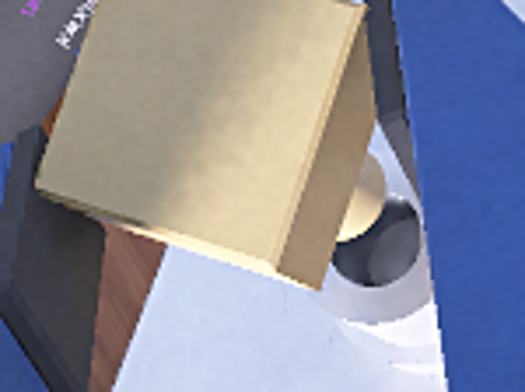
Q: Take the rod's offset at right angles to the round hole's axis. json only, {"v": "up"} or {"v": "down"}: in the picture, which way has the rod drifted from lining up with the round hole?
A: {"v": "up"}
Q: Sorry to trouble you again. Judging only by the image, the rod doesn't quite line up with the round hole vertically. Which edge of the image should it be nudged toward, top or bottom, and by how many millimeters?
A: Bottom, 3 mm
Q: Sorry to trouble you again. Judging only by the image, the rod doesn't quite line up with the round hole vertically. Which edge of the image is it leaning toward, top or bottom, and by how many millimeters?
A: Top, 3 mm
